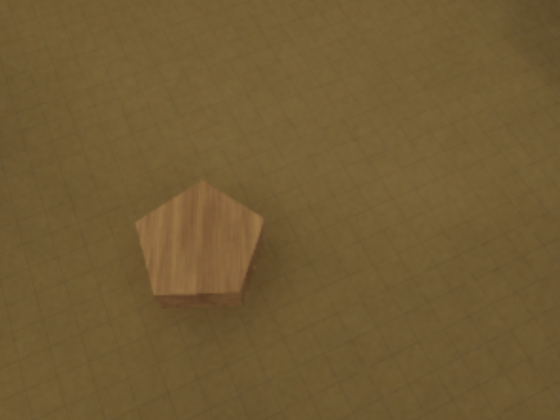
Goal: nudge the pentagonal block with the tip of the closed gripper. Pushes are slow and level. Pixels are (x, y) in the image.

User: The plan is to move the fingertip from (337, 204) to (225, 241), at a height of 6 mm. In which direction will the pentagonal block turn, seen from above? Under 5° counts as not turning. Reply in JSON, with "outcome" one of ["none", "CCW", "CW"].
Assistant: {"outcome": "none"}
